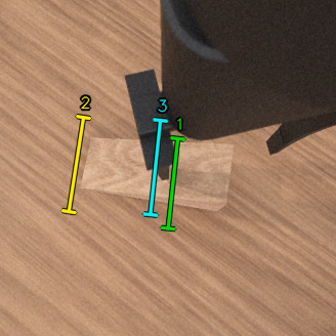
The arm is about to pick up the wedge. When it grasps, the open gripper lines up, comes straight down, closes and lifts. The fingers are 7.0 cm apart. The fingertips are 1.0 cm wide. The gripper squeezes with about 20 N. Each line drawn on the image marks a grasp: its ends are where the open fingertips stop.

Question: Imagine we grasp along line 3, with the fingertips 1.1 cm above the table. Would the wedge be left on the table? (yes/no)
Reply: no
